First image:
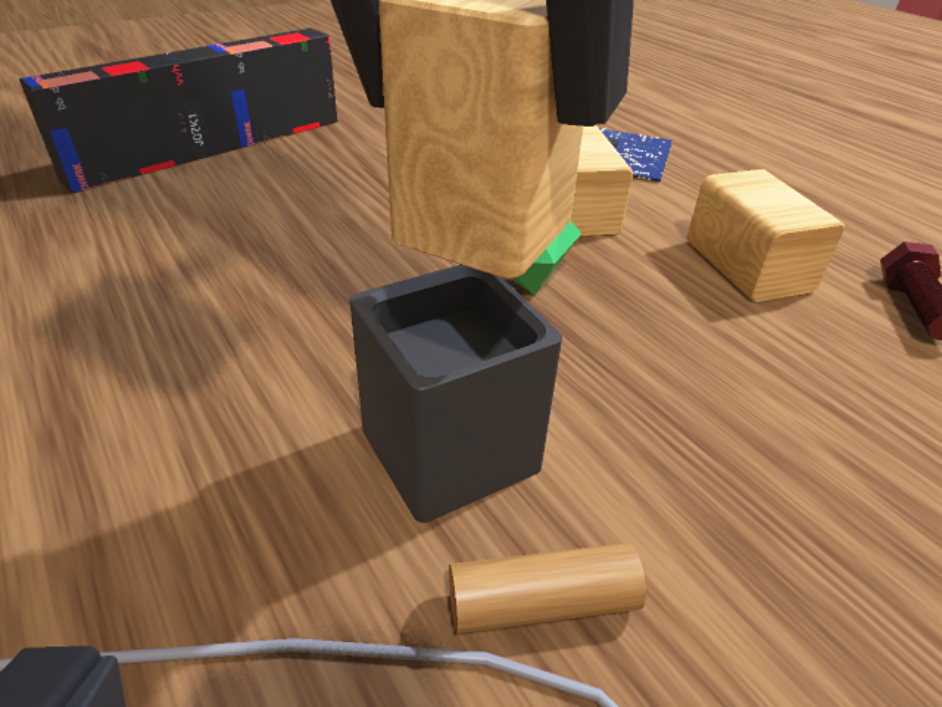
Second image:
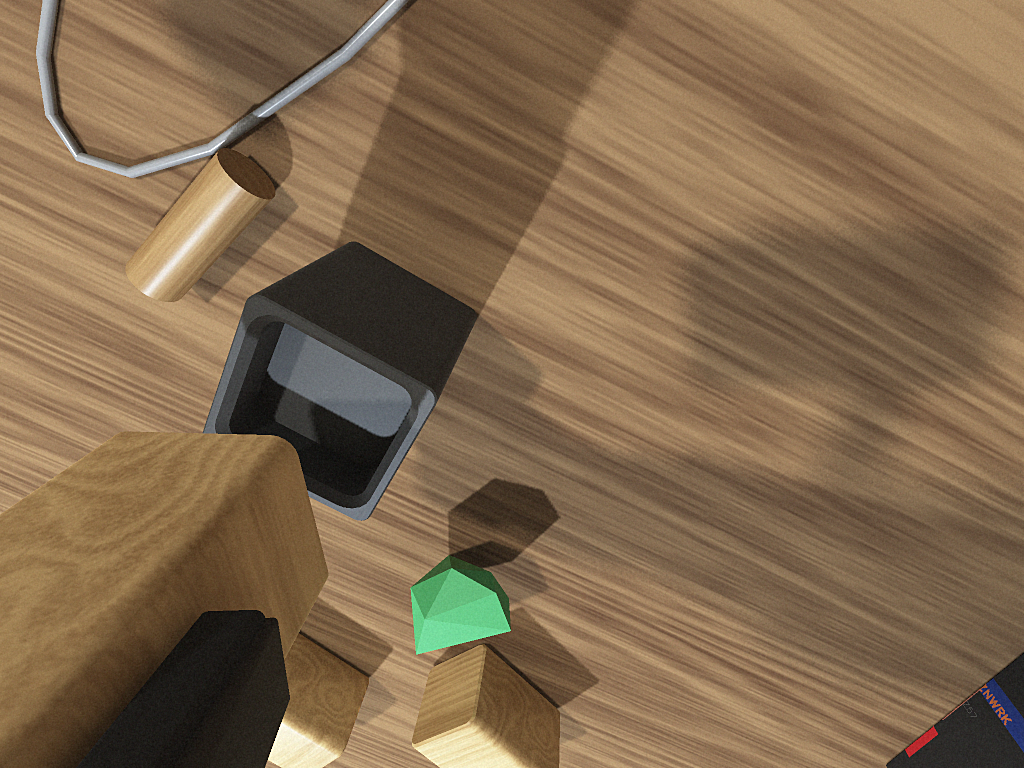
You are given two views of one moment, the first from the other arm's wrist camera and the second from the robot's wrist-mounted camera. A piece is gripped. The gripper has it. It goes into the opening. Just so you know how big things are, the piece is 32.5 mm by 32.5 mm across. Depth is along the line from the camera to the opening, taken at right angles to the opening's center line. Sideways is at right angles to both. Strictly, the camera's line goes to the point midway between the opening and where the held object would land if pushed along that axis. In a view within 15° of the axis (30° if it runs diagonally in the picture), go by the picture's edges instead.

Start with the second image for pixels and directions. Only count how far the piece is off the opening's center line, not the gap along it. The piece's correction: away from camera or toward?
Toward the camera.
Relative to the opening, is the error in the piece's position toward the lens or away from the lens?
Away from the lens
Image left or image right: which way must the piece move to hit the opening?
Image right
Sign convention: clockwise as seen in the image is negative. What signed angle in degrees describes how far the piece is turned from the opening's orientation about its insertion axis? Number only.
32
